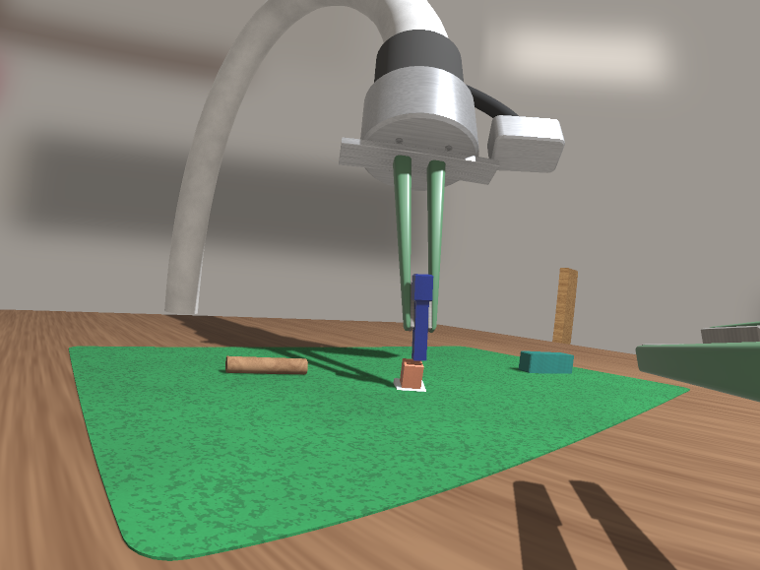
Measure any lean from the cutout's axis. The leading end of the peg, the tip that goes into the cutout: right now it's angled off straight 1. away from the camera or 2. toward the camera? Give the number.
2

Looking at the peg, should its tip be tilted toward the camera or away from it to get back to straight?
away

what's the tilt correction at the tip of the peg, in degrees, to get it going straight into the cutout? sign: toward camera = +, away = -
-9°

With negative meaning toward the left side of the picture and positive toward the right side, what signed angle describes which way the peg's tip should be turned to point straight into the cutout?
-5°

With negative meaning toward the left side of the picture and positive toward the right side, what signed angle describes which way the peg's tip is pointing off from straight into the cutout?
+5°

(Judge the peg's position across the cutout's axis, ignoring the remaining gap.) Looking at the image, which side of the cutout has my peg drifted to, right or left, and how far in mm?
Right, 3 mm

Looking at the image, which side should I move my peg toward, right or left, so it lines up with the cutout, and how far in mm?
Left, 3 mm

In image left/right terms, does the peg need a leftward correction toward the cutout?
Yes
